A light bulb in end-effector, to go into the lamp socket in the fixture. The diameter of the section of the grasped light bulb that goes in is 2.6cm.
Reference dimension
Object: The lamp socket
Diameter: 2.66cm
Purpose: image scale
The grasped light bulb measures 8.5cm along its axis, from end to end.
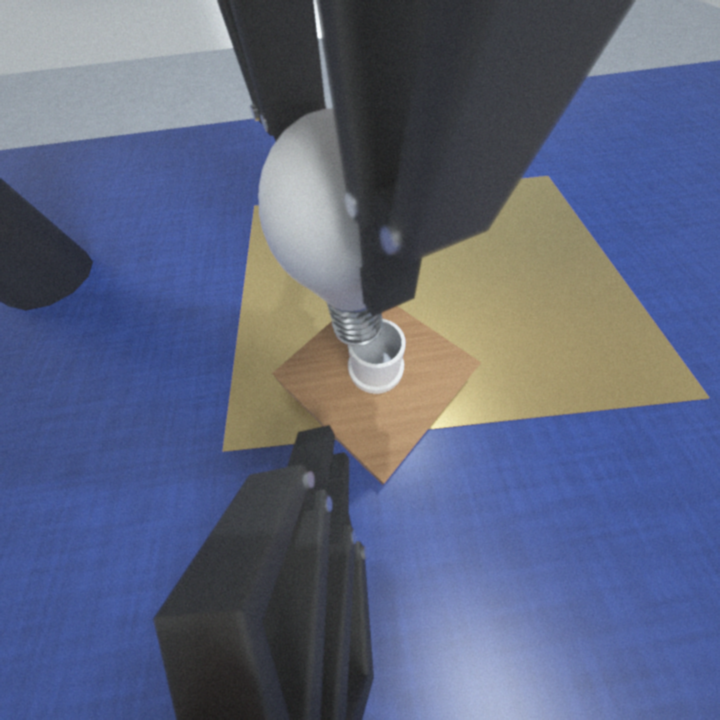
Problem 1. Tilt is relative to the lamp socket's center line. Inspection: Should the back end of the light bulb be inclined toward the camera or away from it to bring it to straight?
The back end should be inclined 7° toward the camera.
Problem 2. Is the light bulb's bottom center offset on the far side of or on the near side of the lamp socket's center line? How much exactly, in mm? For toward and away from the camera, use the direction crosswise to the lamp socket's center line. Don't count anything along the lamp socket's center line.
far side, 6.7 mm
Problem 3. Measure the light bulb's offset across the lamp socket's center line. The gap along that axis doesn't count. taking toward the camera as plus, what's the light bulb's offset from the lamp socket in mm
-6.7 mm
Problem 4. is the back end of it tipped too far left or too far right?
left
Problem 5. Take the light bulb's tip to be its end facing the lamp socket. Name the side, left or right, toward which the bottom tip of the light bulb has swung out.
right
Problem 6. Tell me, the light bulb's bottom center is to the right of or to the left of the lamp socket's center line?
left
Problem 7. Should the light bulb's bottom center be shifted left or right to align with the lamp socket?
right
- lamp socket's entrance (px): (376, 341)
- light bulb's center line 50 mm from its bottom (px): (346, 239)
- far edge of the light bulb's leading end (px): (358, 311)
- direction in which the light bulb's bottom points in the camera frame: [0.08, 0.55, 0.83]
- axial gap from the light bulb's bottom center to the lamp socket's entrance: 3.2 mm
